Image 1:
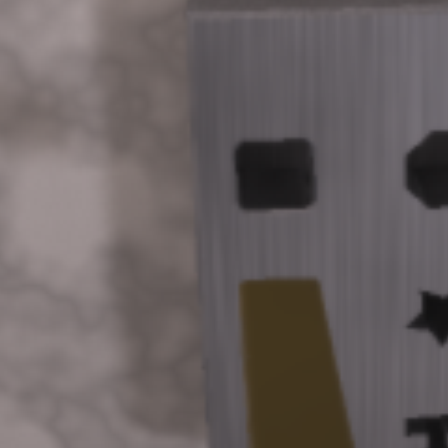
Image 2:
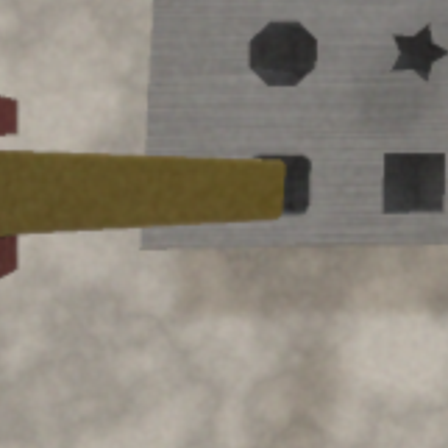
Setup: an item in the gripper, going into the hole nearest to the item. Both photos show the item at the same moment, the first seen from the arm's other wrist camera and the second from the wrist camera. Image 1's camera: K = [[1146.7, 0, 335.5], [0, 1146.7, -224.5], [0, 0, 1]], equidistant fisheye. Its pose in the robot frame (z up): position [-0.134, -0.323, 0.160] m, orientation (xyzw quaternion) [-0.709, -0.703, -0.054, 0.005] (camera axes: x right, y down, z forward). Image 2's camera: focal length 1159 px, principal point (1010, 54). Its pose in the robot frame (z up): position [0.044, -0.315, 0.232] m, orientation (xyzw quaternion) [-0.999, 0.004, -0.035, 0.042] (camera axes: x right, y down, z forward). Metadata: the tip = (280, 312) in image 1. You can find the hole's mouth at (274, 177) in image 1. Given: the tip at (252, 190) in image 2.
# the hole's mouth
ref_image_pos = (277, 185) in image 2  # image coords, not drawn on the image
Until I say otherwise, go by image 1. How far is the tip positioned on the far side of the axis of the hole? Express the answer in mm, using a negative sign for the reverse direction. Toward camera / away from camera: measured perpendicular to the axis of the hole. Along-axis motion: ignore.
+8.1
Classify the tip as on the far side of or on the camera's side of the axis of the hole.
far side
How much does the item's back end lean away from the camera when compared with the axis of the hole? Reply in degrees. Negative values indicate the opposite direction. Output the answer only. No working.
+0.1
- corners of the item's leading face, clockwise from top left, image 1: (238, 279), (320, 276), (320, 344), (240, 347)
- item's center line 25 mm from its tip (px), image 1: (297, 436)
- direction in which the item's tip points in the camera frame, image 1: [-0.11, -0.07, 0.99]
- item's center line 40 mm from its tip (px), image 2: (64, 192)
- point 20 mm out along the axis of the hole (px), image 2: (207, 188)
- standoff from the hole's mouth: 22.2 mm
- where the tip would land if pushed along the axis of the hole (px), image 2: (325, 186)
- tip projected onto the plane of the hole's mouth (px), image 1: (273, 230)
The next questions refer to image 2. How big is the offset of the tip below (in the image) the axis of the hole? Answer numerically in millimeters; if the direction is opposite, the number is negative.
+0.6
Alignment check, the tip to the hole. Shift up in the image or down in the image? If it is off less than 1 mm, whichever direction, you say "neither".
neither
